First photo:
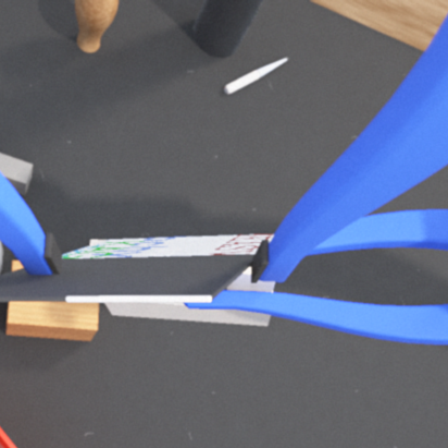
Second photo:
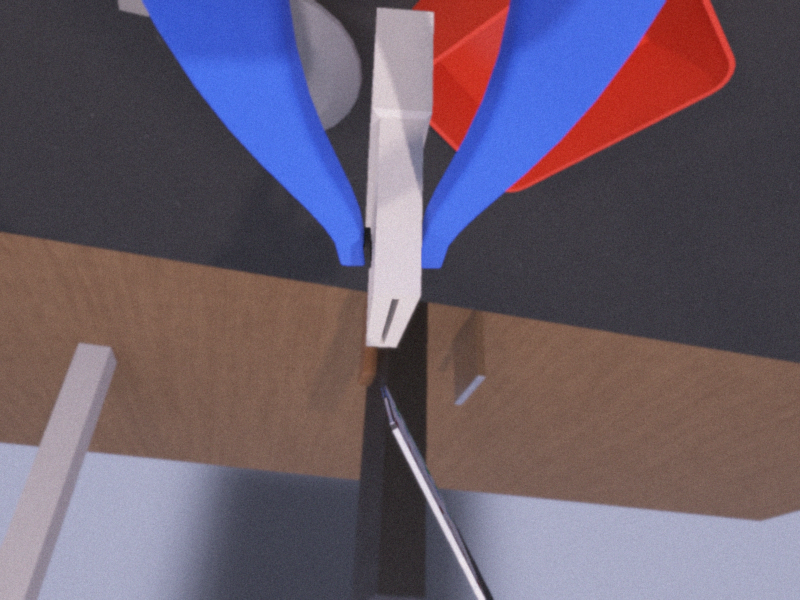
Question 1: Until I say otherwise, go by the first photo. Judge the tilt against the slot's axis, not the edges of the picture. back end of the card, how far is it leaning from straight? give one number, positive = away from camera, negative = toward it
-27°

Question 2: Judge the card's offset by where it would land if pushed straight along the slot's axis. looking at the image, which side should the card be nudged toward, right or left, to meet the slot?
left

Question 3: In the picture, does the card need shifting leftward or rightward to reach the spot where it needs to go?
It needs shifting leftward.

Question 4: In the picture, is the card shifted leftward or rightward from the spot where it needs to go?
It's shifted rightward.

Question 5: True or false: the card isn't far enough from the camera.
True

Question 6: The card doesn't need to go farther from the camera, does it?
Yes, it does.

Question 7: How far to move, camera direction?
0.7 mm away from the camera.

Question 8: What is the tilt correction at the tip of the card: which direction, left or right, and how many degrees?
Left, 17°

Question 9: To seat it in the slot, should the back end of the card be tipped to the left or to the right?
right

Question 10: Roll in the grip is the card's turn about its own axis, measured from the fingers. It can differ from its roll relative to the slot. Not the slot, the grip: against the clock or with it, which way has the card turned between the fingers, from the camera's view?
against

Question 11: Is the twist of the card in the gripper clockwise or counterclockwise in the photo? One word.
counterclockwise

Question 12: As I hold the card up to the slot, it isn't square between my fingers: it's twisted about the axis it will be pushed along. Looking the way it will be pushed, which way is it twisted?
Counterclockwise

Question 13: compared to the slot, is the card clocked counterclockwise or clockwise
counterclockwise

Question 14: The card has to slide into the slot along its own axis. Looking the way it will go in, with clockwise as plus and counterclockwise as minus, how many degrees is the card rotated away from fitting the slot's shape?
-4°
